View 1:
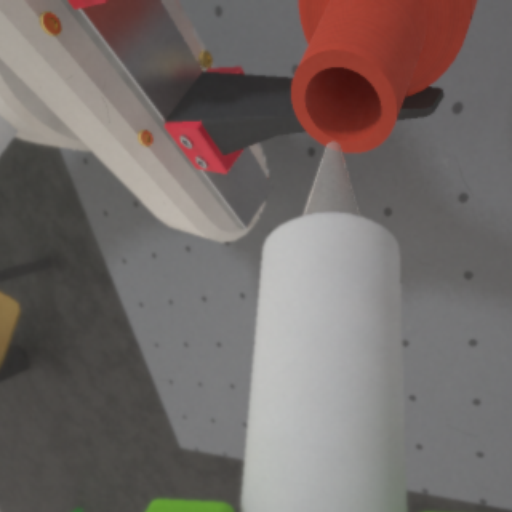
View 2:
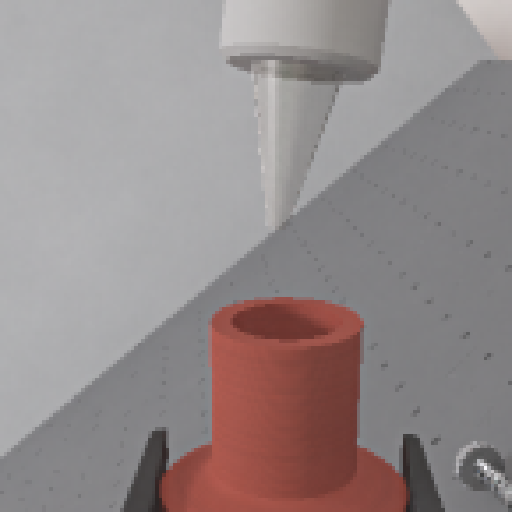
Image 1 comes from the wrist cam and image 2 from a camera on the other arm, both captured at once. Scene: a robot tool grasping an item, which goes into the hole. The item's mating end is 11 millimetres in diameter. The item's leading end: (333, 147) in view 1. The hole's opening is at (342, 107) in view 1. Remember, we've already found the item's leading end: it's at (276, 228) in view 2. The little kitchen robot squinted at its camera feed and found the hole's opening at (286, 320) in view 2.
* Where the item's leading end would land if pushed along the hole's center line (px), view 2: (275, 313)
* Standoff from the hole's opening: 10.9 mm
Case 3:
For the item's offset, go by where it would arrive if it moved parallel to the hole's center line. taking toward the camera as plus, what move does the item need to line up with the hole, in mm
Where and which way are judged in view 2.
+2.6 mm
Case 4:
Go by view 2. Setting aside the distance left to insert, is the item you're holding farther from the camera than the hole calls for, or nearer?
Farther
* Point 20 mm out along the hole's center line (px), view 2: (289, 157)
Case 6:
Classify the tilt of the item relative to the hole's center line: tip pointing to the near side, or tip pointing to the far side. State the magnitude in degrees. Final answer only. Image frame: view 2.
15.3 degrees to the near side
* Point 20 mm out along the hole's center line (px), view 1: (303, 200)
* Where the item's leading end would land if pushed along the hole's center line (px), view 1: (353, 97)
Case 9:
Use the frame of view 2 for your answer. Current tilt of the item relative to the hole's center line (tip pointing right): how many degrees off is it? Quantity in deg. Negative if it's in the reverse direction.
-6.8
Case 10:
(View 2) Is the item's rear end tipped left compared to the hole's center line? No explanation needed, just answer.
No
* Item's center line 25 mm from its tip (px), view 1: (329, 290)
